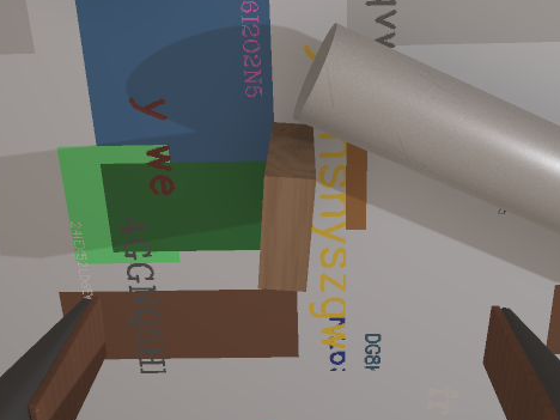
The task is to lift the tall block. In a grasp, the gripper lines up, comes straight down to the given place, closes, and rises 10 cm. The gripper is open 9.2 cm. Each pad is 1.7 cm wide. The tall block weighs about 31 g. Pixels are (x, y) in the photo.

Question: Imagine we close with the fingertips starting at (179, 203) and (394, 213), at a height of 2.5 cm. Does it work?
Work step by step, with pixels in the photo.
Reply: Way in: clear.
The fingers overlap it by 3.8 cm from their tips.
Width at the pads: 1.8 cm
Once gripped, the pads press on it head-on.
Weight: about 31 g
Center of mass: (288, 198), 0.8 cm horizontally from the middle of where it's gripped
The pads can hold that.
Answer: Yes
